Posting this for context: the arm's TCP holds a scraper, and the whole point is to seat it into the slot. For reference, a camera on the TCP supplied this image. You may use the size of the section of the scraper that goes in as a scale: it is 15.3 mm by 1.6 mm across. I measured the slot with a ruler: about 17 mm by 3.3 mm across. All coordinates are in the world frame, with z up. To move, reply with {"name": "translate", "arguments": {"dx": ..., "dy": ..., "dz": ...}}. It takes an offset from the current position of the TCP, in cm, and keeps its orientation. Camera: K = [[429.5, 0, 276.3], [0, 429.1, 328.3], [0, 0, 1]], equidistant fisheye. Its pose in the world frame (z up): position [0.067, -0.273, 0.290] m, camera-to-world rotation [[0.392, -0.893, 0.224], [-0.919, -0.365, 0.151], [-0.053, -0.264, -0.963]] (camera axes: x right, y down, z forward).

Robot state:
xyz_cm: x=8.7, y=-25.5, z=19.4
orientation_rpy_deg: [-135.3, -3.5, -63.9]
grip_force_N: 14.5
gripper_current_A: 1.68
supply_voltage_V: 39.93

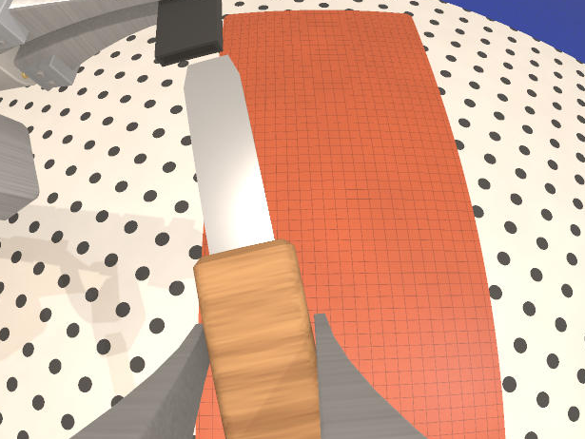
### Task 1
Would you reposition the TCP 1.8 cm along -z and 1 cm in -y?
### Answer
{"name": "translate", "arguments": {"dx": 0.0, "dy": -1.0, "dz": -1.8}}
